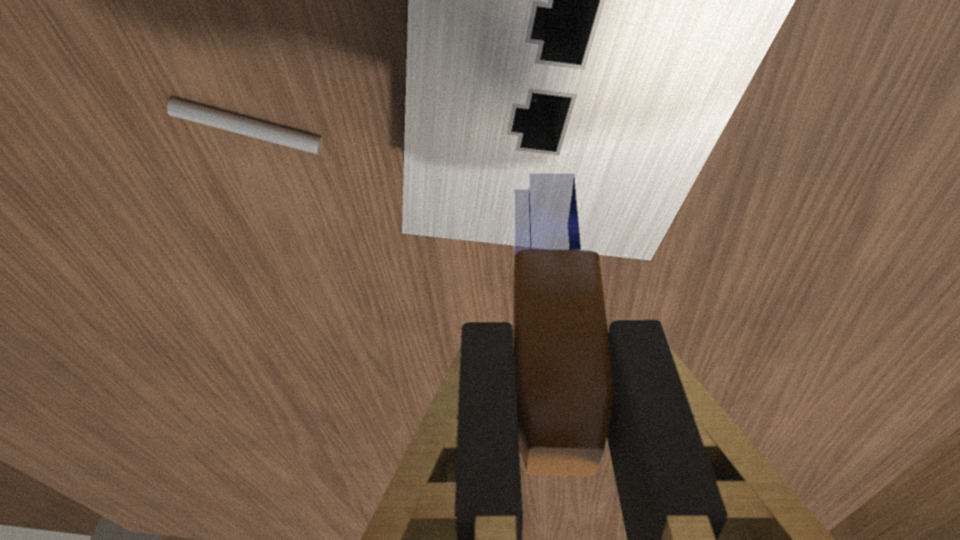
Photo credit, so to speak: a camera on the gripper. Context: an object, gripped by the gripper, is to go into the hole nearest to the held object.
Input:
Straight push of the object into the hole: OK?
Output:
Not yet. Tilt the object's tail end 3° towards the camera, pivoting on its tip. Turn it 9° clockwise, as seen from its tail end. Then guide it straight in.
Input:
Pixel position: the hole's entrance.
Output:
(544, 123)
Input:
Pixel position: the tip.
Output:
(549, 199)
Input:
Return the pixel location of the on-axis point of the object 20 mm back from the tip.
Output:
(555, 307)
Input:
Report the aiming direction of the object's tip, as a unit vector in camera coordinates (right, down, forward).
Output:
[0.04, -0.81, 0.59]
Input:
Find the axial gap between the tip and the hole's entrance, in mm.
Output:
19
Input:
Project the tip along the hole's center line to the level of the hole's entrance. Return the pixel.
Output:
(544, 123)
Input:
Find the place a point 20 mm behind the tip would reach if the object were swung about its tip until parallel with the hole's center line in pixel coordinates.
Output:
(555, 303)
